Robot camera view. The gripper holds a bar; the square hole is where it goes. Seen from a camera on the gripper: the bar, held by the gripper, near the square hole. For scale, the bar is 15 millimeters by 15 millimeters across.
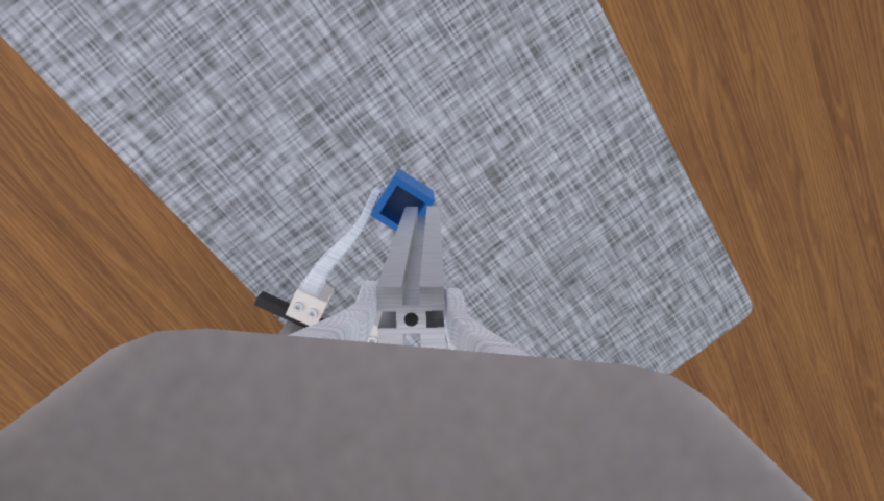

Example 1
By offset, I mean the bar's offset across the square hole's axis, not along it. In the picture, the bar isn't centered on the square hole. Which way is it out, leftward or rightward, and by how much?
Rightward, 10 mm

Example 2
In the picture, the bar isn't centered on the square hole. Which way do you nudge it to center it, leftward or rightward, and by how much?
Leftward, 10 mm

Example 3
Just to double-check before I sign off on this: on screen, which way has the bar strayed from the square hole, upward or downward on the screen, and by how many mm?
Downward, 3 mm

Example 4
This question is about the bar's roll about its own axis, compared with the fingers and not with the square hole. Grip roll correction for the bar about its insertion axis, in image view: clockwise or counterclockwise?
clockwise

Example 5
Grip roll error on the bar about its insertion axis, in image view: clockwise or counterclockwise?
counterclockwise

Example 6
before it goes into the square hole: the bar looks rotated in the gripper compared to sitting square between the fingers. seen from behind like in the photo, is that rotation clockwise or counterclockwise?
counterclockwise

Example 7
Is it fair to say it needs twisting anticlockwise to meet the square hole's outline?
No
